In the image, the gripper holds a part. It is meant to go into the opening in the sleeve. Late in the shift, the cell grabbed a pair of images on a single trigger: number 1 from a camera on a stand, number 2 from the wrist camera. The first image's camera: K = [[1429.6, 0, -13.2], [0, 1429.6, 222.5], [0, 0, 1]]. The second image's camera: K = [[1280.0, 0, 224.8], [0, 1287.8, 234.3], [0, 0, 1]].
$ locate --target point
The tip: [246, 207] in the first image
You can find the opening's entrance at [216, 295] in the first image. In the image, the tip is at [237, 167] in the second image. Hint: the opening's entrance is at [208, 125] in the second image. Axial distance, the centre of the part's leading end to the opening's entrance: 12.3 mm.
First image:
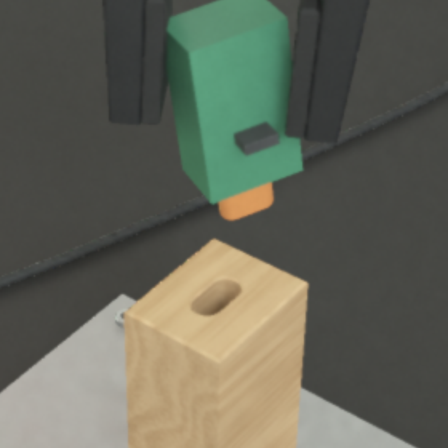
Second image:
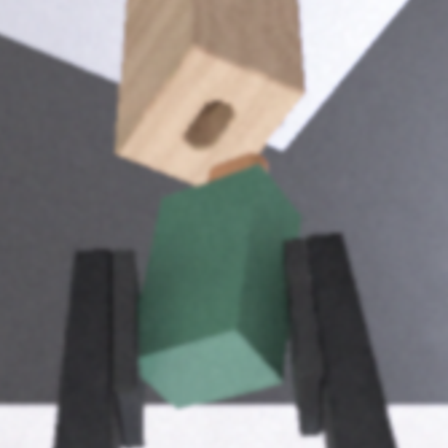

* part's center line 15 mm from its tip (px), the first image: [234, 116]
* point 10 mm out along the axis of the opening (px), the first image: [217, 240]
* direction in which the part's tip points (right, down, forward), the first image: [0.21, 0.78, 0.58]
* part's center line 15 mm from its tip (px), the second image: [222, 263]
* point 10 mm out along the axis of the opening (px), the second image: [209, 182]
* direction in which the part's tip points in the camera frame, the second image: [0.12, -0.74, 0.66]
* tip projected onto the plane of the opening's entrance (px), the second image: [236, 97]
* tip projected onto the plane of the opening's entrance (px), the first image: [244, 276]
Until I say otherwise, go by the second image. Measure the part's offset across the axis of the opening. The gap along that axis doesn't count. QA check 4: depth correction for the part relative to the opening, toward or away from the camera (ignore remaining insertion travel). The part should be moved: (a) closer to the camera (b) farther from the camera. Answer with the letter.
b
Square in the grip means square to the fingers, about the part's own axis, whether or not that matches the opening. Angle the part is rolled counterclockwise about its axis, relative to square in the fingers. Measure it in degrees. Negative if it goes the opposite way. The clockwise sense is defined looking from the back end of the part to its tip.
30
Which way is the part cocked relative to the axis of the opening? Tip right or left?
right
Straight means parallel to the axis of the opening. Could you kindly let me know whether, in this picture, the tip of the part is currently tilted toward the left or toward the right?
The tip is tilted toward the right.
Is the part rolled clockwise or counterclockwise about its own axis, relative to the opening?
clockwise
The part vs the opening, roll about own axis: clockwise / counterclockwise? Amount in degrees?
28° clockwise
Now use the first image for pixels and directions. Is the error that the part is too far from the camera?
Yes
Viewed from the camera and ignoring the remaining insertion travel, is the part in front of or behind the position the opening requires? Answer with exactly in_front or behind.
behind
